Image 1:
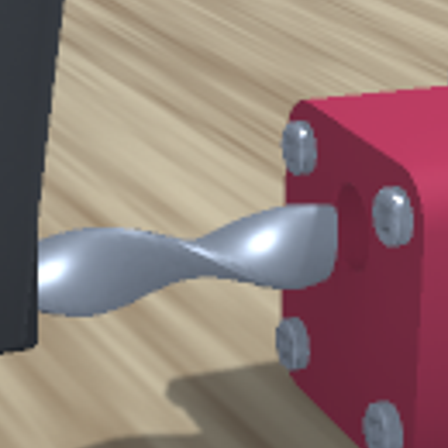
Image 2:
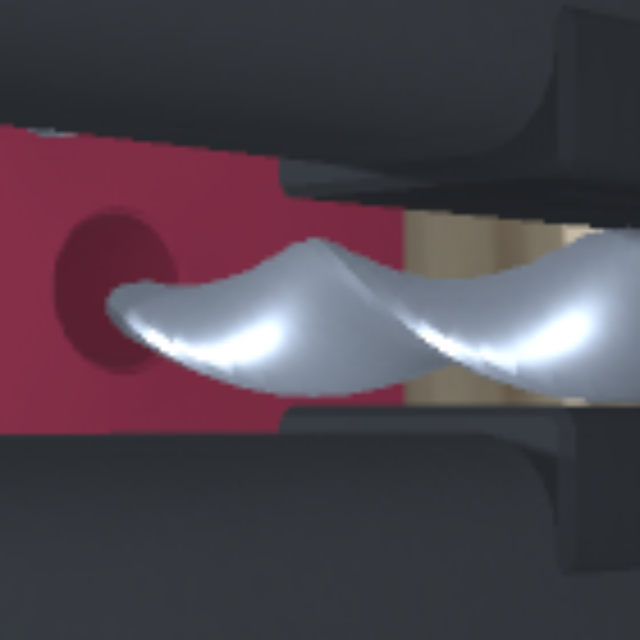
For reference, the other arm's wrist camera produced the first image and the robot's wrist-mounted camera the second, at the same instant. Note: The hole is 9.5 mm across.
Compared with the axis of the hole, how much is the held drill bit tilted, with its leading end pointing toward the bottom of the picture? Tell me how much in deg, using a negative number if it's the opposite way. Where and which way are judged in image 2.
-1
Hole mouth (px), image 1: [349, 228]
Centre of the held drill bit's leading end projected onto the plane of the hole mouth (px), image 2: [150, 319]
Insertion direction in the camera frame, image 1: [0.88, -0.06, 0.47]
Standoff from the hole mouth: 1.6 mm
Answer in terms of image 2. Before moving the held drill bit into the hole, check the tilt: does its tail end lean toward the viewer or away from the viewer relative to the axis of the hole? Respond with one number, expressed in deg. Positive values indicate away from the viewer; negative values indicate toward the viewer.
-1
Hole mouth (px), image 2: [123, 290]
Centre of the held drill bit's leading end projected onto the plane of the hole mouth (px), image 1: [342, 240]
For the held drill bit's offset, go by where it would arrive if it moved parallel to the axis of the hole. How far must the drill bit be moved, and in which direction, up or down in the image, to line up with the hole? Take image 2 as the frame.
1.8 mm up
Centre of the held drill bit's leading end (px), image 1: [329, 242]
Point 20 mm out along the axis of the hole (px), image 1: [177, 251]
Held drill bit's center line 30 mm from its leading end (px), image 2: [527, 315]
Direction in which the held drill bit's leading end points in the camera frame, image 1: [0.89, -0.05, 0.45]
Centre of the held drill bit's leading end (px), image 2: [166, 318]
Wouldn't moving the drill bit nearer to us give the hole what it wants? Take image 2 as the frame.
Yes
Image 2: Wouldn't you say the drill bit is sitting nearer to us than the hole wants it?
No
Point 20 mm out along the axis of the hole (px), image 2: [351, 279]
